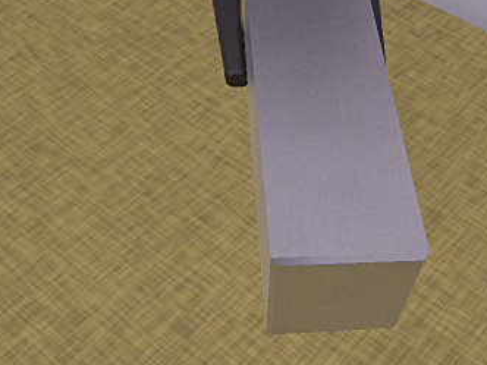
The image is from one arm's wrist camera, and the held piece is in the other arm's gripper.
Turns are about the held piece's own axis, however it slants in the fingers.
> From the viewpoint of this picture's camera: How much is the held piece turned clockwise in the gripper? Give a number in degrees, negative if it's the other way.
7.0
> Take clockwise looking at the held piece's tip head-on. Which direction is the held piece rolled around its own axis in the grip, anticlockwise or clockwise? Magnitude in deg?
Clockwise, 7.0°
